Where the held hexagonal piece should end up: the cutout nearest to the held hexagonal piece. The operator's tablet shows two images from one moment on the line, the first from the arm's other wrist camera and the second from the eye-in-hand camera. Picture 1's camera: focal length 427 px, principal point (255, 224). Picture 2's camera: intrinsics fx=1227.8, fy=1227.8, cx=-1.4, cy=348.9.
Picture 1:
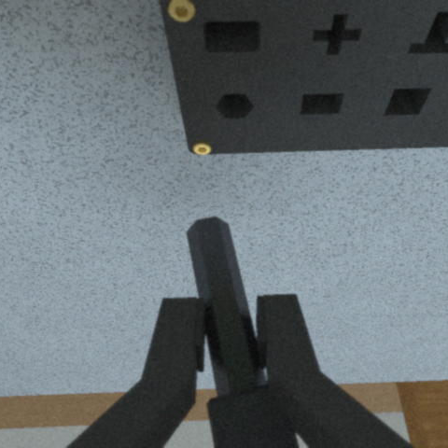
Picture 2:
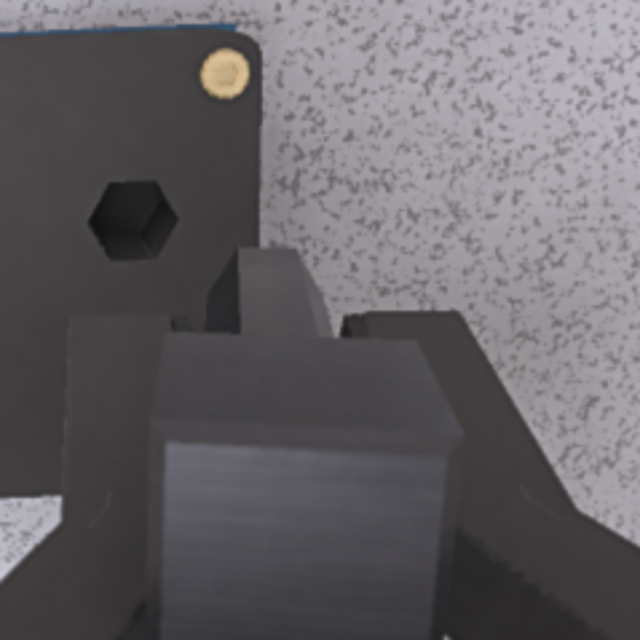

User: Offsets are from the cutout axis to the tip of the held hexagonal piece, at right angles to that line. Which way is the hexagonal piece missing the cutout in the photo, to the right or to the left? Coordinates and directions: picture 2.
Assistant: It's missing it to the right.

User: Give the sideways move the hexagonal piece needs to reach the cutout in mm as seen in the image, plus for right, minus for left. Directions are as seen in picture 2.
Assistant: -9.2 mm

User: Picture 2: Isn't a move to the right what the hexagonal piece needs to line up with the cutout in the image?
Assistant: No

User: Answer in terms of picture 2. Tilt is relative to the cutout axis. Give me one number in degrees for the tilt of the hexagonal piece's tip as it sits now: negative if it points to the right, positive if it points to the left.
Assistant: -11°

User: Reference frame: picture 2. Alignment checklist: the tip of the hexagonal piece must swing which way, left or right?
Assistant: left

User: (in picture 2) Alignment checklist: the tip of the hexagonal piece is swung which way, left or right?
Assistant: right
